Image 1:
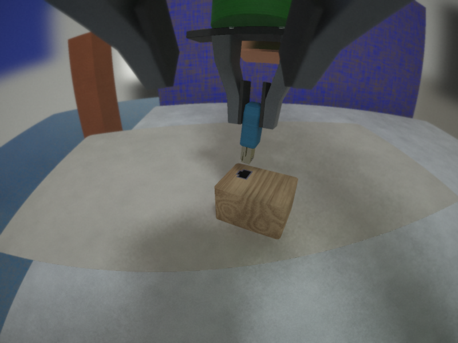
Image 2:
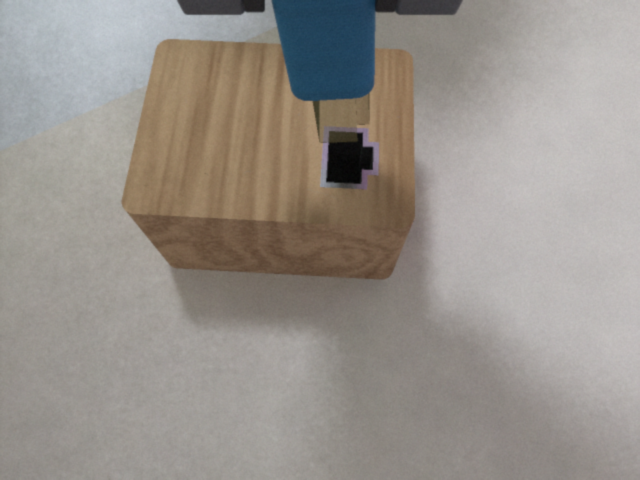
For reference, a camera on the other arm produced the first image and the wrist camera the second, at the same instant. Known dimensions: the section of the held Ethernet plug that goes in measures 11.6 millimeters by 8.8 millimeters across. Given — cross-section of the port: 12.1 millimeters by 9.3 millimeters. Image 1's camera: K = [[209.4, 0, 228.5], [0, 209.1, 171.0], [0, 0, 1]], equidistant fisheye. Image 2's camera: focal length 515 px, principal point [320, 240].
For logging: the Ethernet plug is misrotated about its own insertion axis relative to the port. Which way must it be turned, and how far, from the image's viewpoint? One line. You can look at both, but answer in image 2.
clockwise 3 degrees
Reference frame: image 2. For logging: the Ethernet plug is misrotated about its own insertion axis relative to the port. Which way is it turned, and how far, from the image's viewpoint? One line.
counterclockwise 3 degrees
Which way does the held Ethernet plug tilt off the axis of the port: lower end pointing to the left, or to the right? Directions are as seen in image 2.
right
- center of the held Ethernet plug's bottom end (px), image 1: [247, 160]
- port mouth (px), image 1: [244, 174]
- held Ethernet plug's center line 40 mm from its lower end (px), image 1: [254, 112]
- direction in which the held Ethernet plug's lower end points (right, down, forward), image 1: [-0.08, 0.83, 0.55]
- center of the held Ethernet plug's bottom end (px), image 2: [337, 115]
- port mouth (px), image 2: [345, 157]
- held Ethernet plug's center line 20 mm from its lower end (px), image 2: [329, 31]
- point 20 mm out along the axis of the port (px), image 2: [350, 94]
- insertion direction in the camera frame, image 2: [0.00, 0.38, 0.93]
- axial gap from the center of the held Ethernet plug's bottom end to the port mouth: 14 mm
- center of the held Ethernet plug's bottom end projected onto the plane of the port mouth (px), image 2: [335, 156]
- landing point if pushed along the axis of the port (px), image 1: [246, 174]
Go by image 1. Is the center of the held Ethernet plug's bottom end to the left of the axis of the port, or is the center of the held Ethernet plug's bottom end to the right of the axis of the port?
right
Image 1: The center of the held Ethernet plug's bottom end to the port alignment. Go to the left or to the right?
left
